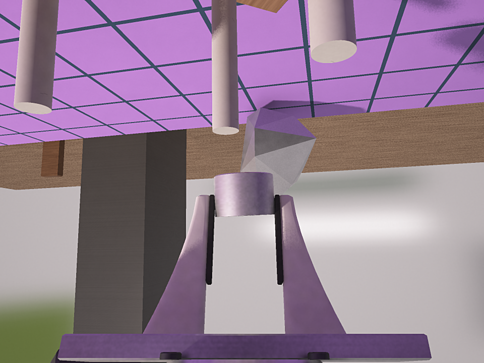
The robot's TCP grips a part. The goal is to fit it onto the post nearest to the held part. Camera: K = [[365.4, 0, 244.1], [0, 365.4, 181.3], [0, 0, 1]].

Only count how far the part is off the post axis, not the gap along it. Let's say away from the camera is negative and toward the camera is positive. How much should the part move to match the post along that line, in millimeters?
+14.3 mm

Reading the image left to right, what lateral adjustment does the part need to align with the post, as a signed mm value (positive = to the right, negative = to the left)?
-5.2 mm

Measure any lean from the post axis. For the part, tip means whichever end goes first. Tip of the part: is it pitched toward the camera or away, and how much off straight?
Toward, 3°

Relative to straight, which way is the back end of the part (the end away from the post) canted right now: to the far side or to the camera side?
Far side

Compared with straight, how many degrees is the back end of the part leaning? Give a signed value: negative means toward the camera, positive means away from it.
+3°
